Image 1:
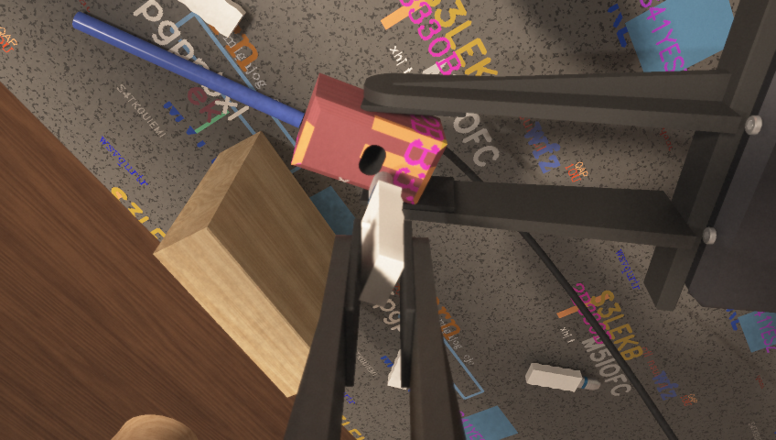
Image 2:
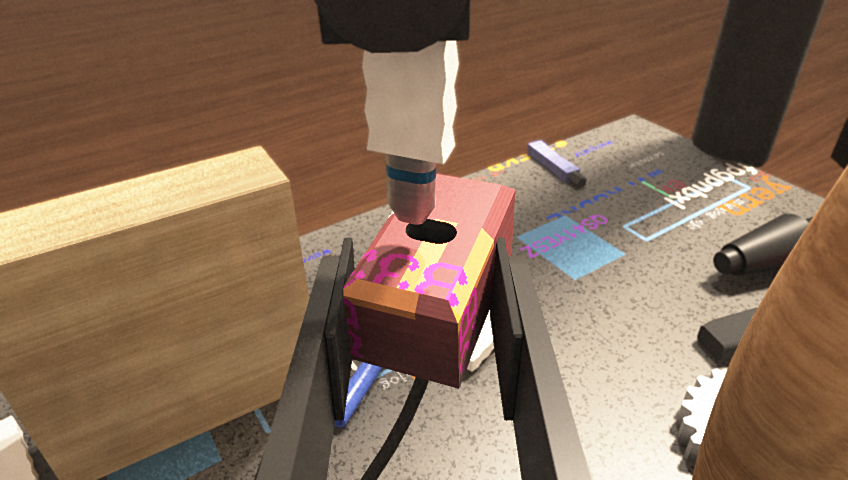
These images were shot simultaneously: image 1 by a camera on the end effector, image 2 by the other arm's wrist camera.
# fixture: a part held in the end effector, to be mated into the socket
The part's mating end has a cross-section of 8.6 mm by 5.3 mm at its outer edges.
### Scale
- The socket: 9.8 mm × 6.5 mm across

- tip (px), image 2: (411, 217)
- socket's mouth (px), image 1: (372, 160)
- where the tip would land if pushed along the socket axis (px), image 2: (413, 239)
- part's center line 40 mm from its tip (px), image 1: (381, 265)

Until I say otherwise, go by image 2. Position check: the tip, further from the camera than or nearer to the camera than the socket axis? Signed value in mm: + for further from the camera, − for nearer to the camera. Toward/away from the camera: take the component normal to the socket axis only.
-2.2
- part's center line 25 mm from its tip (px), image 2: (410, 86)

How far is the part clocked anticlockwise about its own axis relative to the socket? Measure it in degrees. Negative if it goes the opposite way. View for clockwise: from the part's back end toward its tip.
+2
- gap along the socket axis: 5.1 mm

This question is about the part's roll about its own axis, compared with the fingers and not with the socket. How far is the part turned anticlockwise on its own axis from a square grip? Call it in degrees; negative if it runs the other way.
-19
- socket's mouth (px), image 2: (431, 230)
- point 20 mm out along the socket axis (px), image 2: (426, 137)
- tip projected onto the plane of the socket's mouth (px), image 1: (380, 171)
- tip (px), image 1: (380, 180)
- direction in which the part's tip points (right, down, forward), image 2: [-0.01, 0.78, 0.63]

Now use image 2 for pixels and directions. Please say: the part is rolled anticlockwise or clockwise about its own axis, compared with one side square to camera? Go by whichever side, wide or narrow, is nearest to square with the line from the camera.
clockwise

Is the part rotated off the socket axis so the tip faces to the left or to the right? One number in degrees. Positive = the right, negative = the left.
-3

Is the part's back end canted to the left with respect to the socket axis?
no

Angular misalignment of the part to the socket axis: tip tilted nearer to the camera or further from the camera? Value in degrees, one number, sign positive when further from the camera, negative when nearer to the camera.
-1
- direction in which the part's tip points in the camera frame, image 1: [-0.01, -0.51, 0.86]

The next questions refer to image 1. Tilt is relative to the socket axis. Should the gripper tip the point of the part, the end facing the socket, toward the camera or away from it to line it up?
Toward the camera

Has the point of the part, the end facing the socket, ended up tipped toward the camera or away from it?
Away from it
